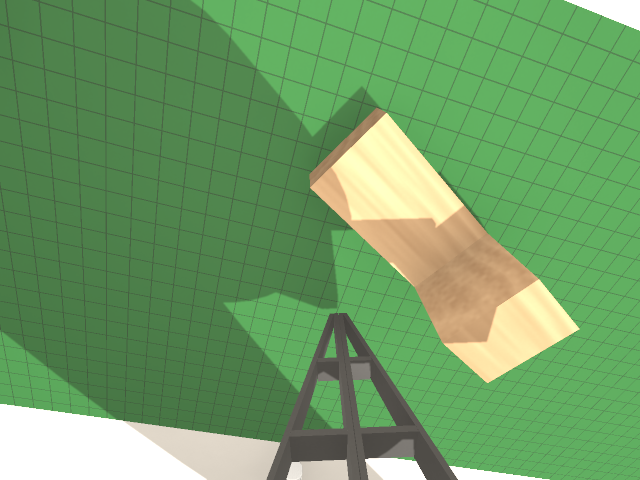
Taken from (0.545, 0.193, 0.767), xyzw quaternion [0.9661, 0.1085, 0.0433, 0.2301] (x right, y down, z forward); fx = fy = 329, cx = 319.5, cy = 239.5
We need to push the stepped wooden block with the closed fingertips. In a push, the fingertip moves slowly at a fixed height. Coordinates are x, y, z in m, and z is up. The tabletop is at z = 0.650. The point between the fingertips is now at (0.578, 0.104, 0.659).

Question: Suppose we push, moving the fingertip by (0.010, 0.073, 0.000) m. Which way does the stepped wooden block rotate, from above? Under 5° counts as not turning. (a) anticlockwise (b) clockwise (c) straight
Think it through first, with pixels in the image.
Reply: The push goes from (338, 320) to (423, 156).
In the image, it goes mostly up.
The center of mass is at (442, 253). Projected to the push's height, it's at (435, 244).
The push's line passes left of the center of mass.
Pushing up, left of the center of mass, turns it clockwise.
Answer: b
